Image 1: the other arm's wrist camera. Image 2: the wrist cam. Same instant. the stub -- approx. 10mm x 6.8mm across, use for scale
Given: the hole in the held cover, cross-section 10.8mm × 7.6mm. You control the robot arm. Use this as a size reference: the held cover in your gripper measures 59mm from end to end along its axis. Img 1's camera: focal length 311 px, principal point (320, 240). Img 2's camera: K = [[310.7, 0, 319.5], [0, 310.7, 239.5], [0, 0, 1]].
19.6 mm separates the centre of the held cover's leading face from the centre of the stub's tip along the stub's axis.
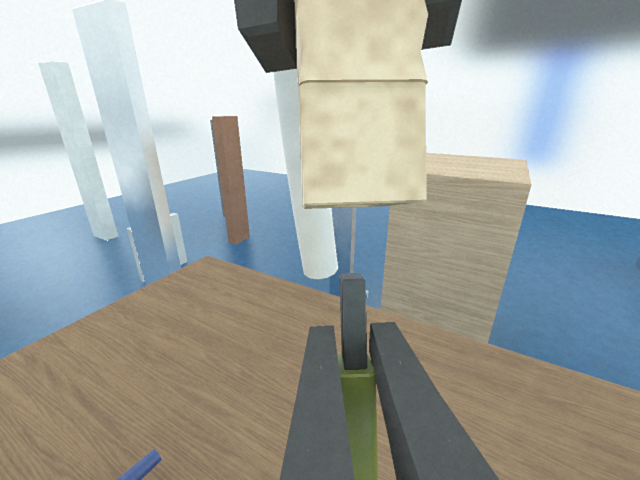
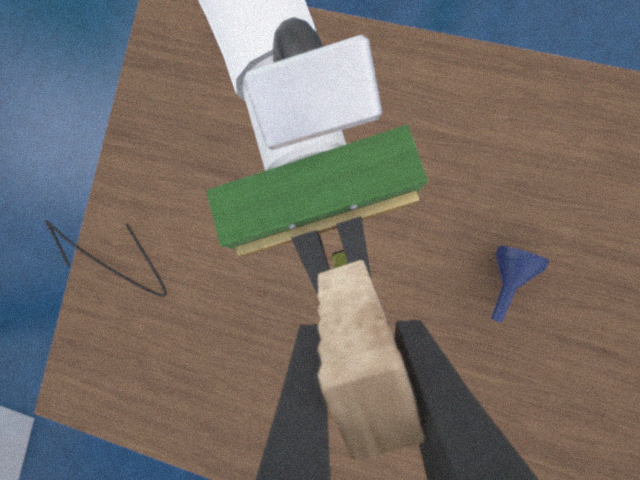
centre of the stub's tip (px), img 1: (351, 275)
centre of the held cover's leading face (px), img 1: (354, 205)
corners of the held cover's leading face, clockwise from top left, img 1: (304, 205), (429, 201), (388, 206), (302, 209)
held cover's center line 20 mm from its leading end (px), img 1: (351, 92)
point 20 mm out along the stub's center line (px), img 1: (349, 208)
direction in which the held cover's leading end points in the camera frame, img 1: [0.03, 1.00, 0.08]
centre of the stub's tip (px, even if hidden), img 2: (356, 333)
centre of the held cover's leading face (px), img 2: (348, 290)
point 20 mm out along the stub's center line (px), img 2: (362, 361)
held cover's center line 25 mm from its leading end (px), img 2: (356, 326)
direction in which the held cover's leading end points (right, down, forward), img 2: [-0.01, -0.31, 0.95]
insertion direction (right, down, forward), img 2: [-0.01, -0.31, 0.95]
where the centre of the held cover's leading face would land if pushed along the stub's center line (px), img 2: (344, 270)
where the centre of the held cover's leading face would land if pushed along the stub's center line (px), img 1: (357, 311)
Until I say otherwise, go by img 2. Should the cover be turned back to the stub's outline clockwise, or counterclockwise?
clockwise
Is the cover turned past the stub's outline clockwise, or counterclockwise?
counterclockwise
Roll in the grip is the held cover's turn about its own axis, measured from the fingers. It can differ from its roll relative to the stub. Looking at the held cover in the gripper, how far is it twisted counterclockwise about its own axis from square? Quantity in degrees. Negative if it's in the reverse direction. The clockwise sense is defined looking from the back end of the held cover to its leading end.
17
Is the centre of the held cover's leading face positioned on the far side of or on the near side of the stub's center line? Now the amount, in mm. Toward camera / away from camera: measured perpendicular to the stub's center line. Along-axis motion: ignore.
34.4 mm to the near side
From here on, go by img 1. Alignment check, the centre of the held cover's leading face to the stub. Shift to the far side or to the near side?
far side
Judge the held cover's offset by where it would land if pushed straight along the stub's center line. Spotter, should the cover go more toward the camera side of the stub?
No
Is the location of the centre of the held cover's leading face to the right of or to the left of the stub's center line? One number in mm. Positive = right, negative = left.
1.1
